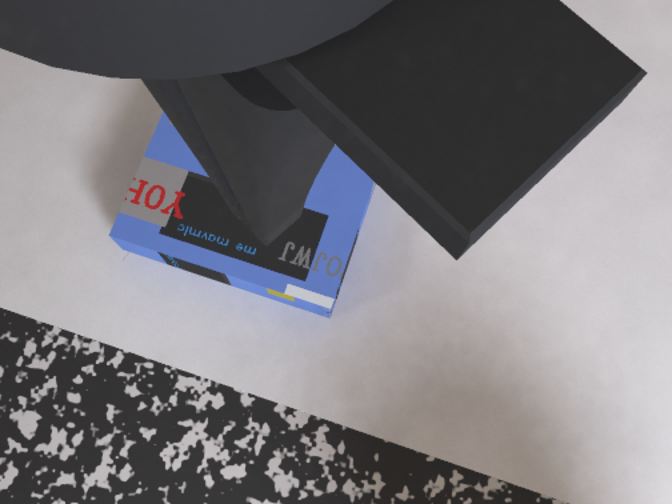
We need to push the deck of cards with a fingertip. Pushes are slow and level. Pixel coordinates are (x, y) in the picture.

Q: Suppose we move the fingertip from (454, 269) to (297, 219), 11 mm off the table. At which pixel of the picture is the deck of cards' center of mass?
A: (249, 205)

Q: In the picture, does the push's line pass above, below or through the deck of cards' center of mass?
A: Through it

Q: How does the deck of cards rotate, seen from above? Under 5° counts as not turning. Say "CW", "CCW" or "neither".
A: neither
